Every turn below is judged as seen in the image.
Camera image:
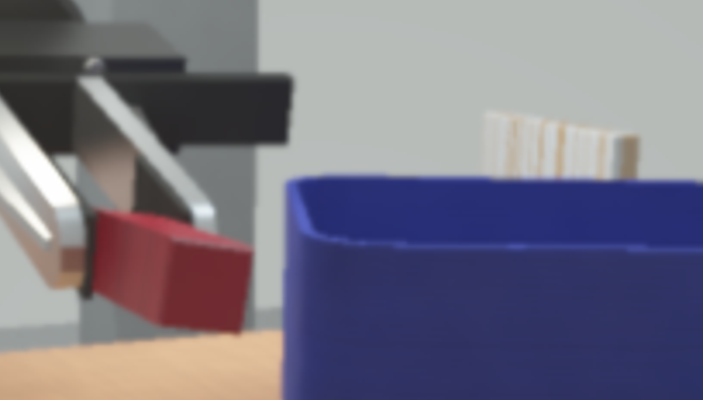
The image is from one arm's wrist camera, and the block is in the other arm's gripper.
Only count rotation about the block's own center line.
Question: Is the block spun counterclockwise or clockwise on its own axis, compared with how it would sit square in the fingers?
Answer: Clockwise
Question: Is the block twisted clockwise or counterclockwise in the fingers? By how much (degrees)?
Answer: 9° clockwise
